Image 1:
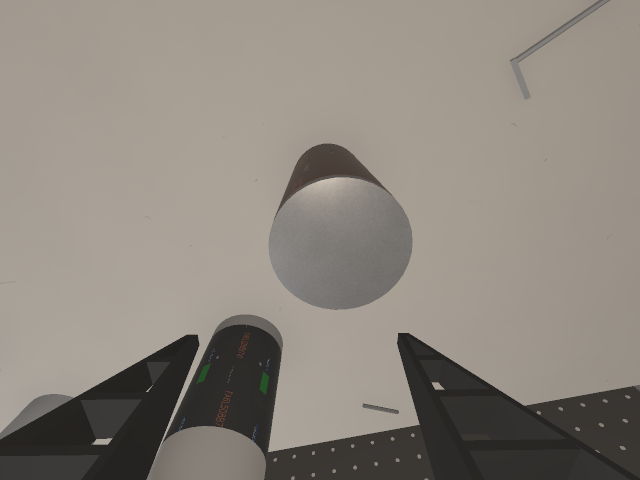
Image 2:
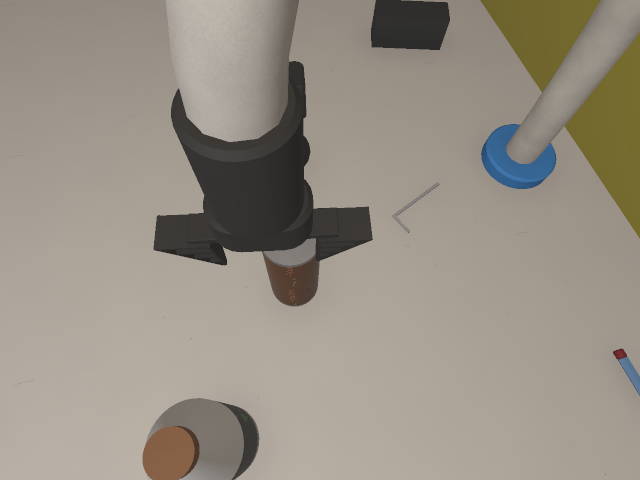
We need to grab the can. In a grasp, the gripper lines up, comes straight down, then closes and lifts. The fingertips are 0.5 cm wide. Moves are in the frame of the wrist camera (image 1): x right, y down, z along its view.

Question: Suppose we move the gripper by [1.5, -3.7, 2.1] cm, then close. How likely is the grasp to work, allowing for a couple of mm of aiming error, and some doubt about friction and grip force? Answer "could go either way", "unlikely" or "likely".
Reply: likely

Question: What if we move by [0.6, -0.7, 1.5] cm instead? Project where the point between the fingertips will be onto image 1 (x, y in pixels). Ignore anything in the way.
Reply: [317, 308]

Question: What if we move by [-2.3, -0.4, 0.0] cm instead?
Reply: [234, 327]
